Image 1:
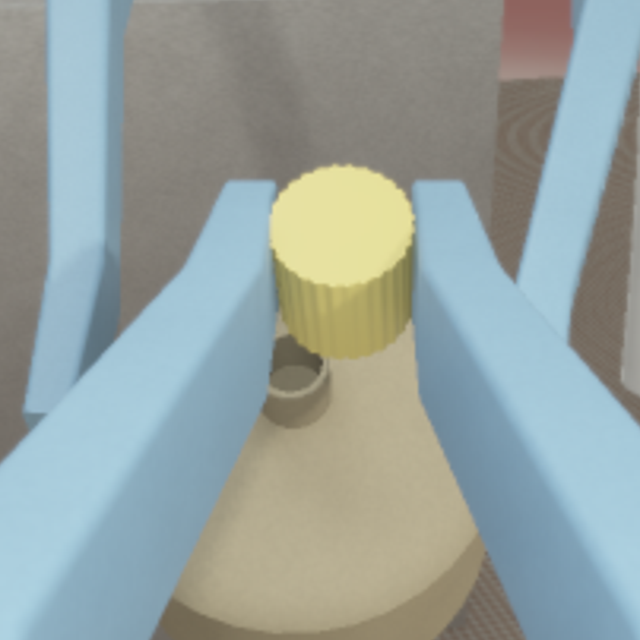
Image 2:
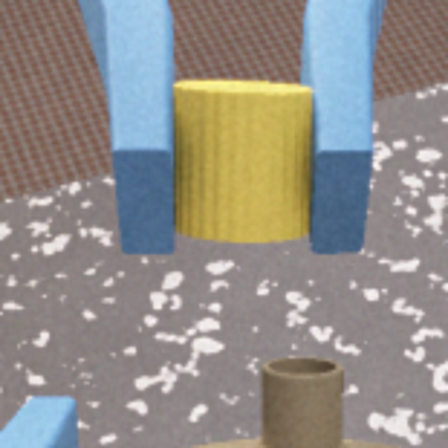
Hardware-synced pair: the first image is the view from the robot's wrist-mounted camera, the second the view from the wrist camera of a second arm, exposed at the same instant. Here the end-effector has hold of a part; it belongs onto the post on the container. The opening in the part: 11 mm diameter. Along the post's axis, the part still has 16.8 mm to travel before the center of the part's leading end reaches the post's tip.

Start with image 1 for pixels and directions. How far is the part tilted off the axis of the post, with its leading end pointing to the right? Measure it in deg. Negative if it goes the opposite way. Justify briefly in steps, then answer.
Leading end at x=346, y=300
10 mm back along its center line: x=343, y=256
If it were straight, that would be at x=345, y=259
The difference has a component of 1.5 px to the left
At about 8.75 px/mm, that's 1.5 / 8.75 = 0.2 mm
Its tail end leans asin(0.2 / 10) = 1° that way, so its leading end points to the right
Answer: 1

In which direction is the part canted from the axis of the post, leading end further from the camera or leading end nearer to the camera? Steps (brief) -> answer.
If it were straight, the part would be seen about 28° from end-on
It's seen about 31° from end-on
Its tail end leans 31 - 28 = 3° further from the camera, so its leading end points nearer to the camera
Answer: Nearer
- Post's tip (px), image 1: x=290, y=362
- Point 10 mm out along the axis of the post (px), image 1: x=286, y=327
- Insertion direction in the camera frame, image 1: [0.01, 0.55, 0.84]
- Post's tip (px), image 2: x=302, y=366
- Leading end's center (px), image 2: x=240, y=229
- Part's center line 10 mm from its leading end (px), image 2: x=242, y=144
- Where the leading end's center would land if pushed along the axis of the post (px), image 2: x=240, y=366
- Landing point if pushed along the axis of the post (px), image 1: x=349, y=362
